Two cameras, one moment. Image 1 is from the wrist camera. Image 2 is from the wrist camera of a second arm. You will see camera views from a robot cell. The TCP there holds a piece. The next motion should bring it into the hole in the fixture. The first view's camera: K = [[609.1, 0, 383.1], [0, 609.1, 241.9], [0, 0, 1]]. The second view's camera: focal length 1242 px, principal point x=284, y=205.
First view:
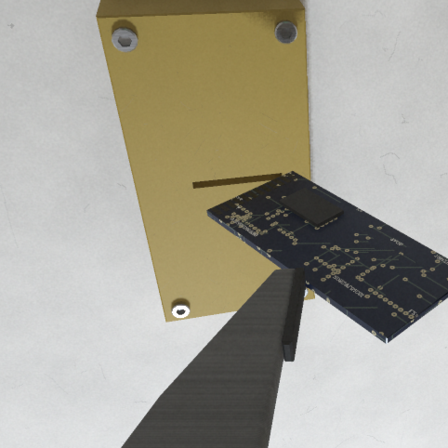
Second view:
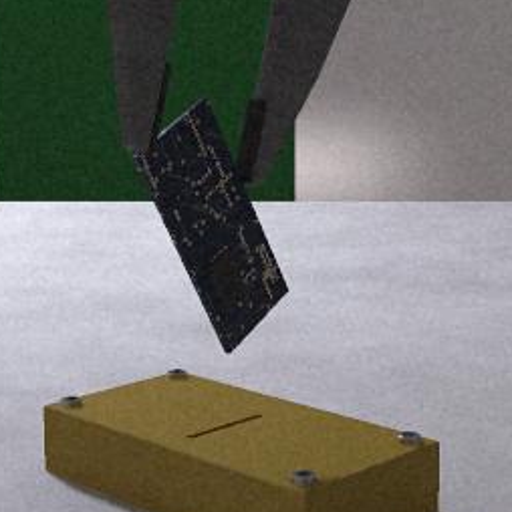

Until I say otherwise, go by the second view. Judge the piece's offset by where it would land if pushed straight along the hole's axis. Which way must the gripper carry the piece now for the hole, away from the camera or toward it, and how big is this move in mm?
Away from the camera, 11 mm.

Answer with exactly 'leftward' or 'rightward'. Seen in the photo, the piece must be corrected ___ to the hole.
leftward

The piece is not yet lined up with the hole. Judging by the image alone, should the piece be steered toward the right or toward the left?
Toward the left

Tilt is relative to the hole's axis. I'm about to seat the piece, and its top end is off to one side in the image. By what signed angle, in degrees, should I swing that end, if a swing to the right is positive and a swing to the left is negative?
20°

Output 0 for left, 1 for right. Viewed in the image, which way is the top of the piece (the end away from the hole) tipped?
0

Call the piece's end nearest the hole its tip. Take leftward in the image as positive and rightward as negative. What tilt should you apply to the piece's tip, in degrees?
20°

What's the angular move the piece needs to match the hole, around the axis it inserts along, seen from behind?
2 degrees clockwise

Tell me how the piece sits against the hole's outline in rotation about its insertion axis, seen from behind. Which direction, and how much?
Counterclockwise, 2 degrees

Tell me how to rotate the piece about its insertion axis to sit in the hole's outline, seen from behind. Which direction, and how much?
Clockwise, 2 degrees

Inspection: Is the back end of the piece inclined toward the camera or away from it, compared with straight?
The back end is inclined 22° toward the camera.

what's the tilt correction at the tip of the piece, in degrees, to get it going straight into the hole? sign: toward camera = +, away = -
+22°

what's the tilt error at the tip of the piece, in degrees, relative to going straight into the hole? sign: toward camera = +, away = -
-22°
